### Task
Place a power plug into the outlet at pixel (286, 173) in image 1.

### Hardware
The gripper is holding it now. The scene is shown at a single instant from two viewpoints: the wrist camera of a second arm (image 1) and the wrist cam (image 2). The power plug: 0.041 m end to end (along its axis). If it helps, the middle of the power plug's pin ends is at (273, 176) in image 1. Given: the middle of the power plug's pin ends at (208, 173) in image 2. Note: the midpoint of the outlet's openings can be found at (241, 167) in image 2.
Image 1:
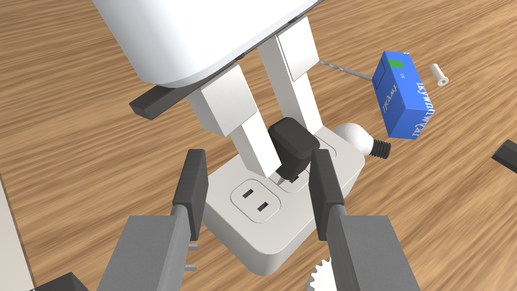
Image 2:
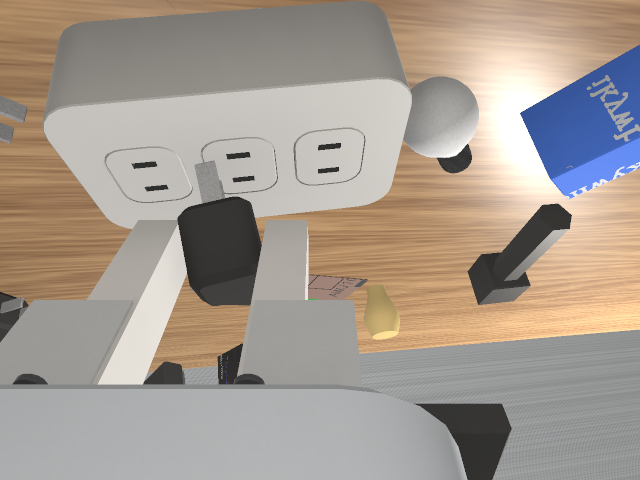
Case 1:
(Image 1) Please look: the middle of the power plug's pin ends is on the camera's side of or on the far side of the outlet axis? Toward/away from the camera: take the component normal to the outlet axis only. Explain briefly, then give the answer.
Image 1: tip at (273, 176), outlet at (286, 173)
Image 2: tip at (208, 173), outlet at (241, 167)
Let g be the gap along the axis, d the offset away from image 1's camera, and s the offset to the right in image 1
s ≈ -8.0 mm
In image 1 it looks -4.0 mm out along the axis: 0.6 g + 0.8 d + 0.02 s = -4.0
In image 2 it looks 1.3 mm out along the axis: 0.79 g - 0.37 d + 0.5 s = 1.3
Solving: g = 3.3 mm, d = -7.3 mm
=> Camera's side
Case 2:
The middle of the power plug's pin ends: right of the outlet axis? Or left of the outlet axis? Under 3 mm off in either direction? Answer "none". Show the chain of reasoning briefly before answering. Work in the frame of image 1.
Tip at (273, 176), outlet at (286, 173)
Gap along the axis ≈ 3.3 mm
Pushed straight in, it lands at (272, 179)
Its miss has a component of 12.2 px left
Scale that way ≈ 1.53 px/mm
Offset = 12.2 / 1.53 = 8.0 mm
=> Left
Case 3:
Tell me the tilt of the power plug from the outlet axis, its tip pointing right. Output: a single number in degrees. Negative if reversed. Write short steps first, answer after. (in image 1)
Tip at (273, 176)
30 mm back along its center line: (289, 146)
If it were straight, that would be at (279, 145)
The difference has a component of 9.7 px right
At about 1.74 px/mm, that's 9.7 / 1.74 = 5.6 mm
Its tail end leans asin(5.6 / 30) = 11° that way, so its tip points left
=> -11
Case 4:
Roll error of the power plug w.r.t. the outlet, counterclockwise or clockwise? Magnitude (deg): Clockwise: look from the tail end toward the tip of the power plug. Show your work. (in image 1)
Across its tip, its midline runs from (265, 168) to (281, 183)
Matched to the outlet, that would run from (265, 168) to (281, 183)
So it's rolled about 0°
=> 0°
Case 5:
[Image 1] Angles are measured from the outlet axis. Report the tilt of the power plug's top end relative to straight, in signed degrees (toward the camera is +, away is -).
-3°
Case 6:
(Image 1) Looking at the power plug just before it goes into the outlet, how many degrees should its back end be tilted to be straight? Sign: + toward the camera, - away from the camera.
+3°
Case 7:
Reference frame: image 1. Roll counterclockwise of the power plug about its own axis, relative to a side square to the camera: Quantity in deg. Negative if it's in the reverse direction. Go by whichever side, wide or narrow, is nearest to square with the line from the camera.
-19
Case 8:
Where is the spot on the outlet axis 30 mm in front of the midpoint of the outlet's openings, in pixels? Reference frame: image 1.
(294, 143)
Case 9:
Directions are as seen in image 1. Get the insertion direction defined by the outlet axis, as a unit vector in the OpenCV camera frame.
[-0.09, 0.64, 0.76]
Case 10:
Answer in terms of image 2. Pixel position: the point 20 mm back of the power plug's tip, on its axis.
(220, 228)
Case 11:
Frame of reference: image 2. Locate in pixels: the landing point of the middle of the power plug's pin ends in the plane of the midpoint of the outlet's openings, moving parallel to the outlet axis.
(208, 165)
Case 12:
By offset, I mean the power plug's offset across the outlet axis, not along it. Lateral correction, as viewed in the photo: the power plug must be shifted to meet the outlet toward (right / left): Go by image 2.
Right
